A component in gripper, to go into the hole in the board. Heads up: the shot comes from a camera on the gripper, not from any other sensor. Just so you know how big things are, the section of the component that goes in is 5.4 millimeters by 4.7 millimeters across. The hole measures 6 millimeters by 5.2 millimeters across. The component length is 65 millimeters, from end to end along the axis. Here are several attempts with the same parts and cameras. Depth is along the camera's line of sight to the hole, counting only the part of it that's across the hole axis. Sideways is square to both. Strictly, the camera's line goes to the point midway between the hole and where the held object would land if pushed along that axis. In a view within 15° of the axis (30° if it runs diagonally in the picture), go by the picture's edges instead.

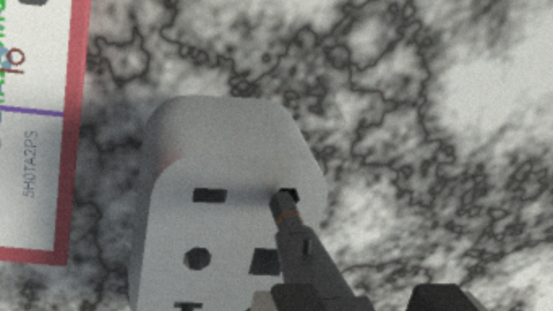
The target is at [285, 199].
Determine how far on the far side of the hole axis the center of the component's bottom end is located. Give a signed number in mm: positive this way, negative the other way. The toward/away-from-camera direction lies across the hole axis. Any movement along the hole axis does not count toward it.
-1.0

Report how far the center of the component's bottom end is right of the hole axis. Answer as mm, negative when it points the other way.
-1.1

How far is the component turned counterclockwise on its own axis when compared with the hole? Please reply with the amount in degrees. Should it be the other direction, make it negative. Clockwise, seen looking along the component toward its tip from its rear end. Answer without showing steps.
+11.9

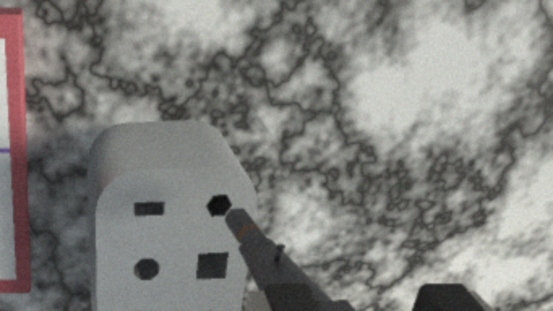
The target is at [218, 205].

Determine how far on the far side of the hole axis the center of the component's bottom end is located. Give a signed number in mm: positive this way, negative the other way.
-2.5

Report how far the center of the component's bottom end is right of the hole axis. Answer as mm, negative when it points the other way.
+1.9

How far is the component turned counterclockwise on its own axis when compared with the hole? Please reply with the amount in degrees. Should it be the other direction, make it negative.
-0.6

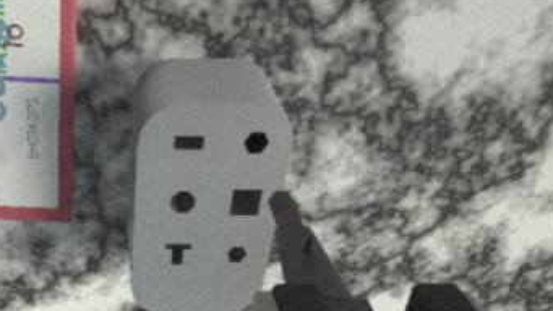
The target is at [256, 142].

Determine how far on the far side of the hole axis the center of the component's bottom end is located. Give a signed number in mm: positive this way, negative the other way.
0.0

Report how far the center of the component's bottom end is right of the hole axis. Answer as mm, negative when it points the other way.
0.0

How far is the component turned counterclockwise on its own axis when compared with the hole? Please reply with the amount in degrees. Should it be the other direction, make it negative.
0.0

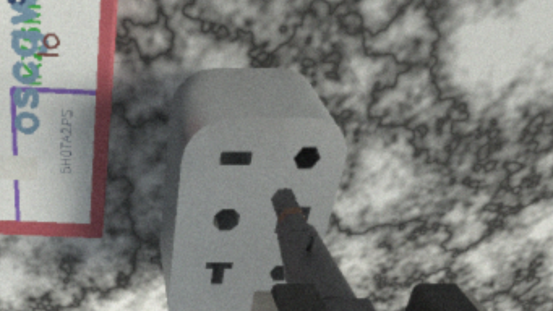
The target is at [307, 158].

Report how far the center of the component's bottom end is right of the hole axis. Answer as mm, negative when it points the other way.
-7.9

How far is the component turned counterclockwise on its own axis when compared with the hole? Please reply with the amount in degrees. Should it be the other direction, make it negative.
+2.0

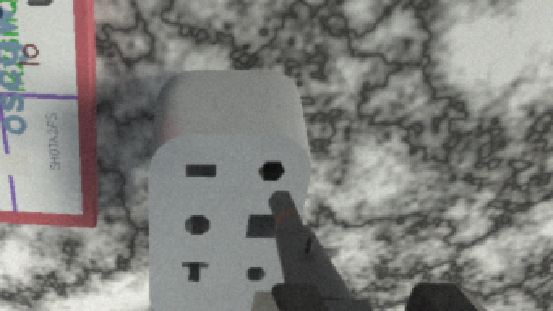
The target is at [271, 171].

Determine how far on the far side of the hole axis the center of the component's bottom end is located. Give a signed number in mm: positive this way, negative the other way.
-4.2

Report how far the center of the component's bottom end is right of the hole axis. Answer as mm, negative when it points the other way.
+0.9

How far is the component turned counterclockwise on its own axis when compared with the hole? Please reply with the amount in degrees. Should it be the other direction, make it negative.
-3.5

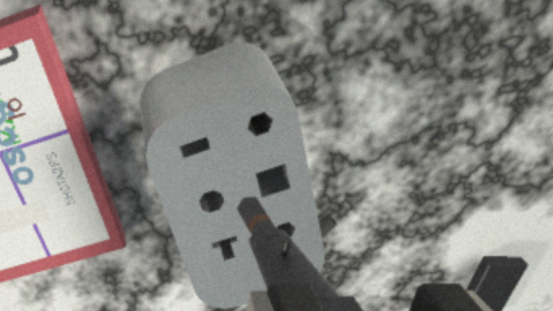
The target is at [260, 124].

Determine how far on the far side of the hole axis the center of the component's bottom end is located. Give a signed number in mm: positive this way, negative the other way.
+0.7

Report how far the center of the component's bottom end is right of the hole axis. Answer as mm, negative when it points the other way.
-8.9

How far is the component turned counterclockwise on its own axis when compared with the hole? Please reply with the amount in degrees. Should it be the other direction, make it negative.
-16.8

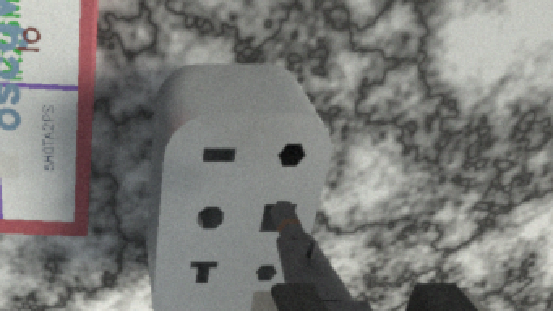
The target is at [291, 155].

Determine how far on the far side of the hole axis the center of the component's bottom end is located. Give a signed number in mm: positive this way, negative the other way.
+2.5

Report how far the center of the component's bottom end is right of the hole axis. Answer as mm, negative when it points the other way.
-6.5

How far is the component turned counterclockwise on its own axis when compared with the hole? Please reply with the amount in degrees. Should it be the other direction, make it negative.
0.0
